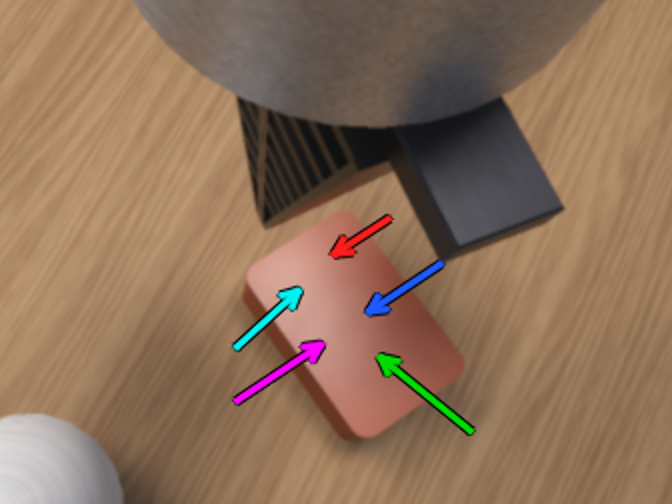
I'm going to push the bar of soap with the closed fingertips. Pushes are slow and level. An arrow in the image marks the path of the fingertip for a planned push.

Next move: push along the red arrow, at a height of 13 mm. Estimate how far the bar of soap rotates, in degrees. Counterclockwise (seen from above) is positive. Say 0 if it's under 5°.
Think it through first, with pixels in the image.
The push goes from (388, 218) to (334, 254).
In the image, it goes mostly left.
The center of mass is at (346, 327).
The push's line passes above the center of mass.
Pushing left, above the center of mass, turns it counterclockwise.
Answer: 14
